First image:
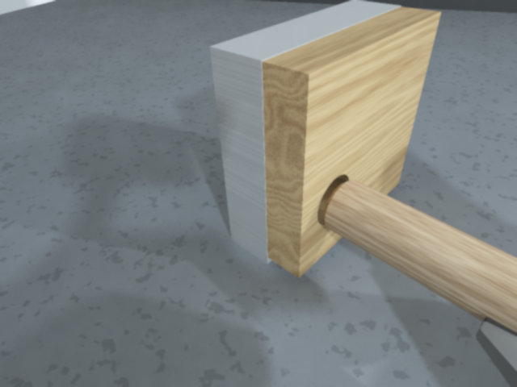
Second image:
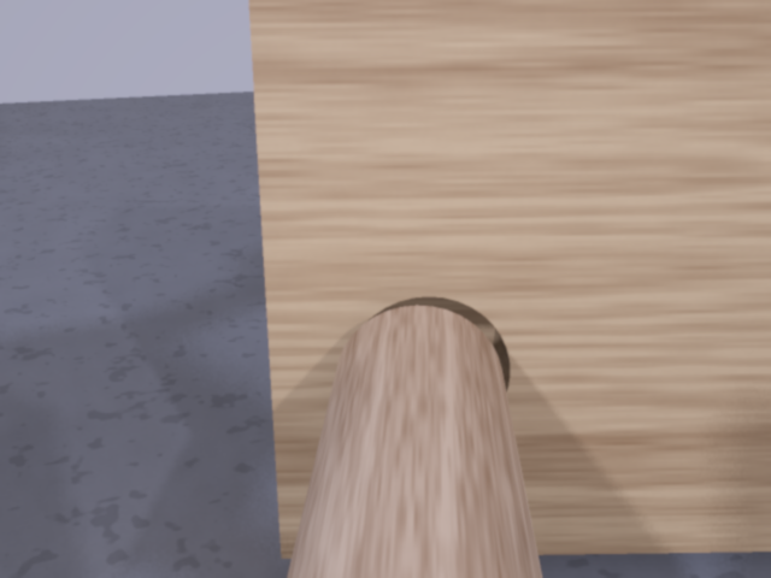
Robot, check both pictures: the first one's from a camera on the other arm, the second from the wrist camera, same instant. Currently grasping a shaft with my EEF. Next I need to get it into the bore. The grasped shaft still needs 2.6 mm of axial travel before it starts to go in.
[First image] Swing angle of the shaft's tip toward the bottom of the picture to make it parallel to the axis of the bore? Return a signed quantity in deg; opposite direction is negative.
2
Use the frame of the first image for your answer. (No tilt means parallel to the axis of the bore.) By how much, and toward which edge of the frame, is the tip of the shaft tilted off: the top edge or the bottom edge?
2° toward the top edge
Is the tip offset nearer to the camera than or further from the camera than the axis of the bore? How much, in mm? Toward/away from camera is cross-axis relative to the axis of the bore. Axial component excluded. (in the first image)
Nearer, 1.5 mm
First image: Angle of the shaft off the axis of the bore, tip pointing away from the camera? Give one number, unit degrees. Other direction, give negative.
2
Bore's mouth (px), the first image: (333, 200)
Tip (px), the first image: (338, 202)
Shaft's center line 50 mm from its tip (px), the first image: (473, 276)
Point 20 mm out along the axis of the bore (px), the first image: (381, 223)
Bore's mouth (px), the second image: (427, 374)
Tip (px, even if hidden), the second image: (418, 376)
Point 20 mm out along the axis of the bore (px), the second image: (438, 454)
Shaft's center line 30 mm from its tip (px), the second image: (416, 516)
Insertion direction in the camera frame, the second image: [-0.01, -0.34, 0.94]
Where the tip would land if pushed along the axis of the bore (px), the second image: (418, 368)
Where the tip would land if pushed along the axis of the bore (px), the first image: (332, 199)
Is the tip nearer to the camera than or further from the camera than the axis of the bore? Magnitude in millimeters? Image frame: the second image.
Nearer, 1.1 mm
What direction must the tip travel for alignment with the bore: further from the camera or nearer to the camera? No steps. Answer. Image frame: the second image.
Further
